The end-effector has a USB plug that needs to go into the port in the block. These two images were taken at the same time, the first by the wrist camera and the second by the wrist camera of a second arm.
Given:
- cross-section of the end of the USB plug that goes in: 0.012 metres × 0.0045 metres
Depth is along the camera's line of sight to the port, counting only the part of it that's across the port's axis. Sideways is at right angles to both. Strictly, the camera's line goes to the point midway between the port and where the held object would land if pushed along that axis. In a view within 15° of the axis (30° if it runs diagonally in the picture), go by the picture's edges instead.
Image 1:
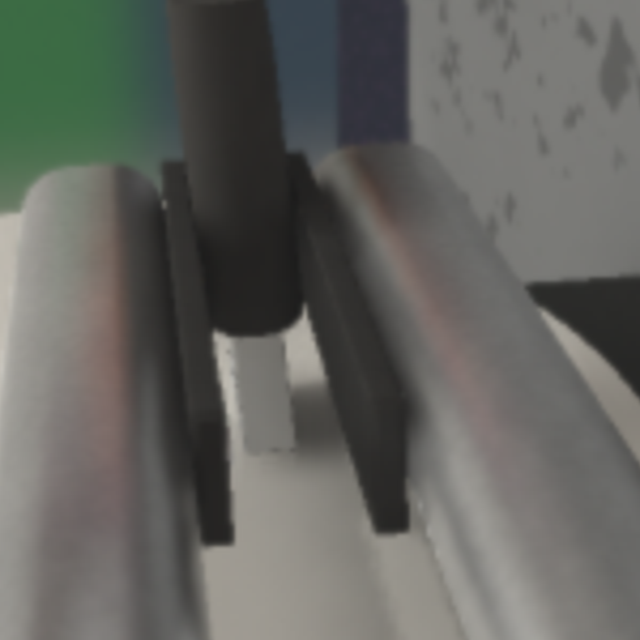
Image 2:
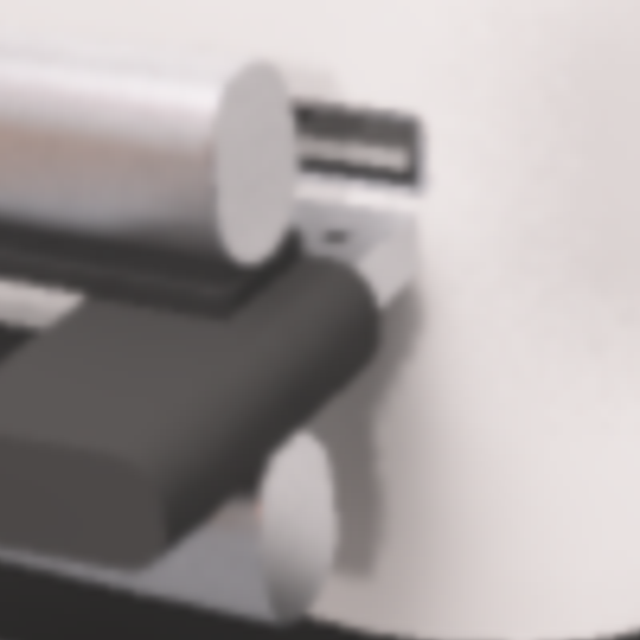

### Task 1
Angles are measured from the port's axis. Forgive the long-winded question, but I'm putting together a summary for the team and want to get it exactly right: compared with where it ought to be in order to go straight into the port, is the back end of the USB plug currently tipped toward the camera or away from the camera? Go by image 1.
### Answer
Away
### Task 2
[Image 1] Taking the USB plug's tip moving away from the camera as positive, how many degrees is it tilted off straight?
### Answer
-2.4°
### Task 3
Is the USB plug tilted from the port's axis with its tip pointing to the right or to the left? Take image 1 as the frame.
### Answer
right
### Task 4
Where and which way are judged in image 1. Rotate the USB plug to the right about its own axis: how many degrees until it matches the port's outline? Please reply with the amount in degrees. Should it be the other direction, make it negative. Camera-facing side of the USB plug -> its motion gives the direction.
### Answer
0.0
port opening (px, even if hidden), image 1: [193, 424]
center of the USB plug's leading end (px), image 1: [263, 416]
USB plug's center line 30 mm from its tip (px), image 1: [225, 98]
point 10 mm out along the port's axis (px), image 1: [186, 324]
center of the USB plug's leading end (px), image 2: [340, 231]
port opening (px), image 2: [338, 144]
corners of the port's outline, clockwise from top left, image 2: [256, 102], [416, 122], [421, 188], [263, 166]
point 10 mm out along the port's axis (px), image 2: [266, 205]
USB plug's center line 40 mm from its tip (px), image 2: [42, 495]
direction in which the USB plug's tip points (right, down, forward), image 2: [0.34, -0.44, 0.83]
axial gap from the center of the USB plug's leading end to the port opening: 0.5 mm
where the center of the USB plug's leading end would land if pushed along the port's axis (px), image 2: [344, 228]
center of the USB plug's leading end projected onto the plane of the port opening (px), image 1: [263, 420]
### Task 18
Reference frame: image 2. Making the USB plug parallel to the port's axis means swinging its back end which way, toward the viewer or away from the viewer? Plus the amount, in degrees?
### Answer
away, 3.6°
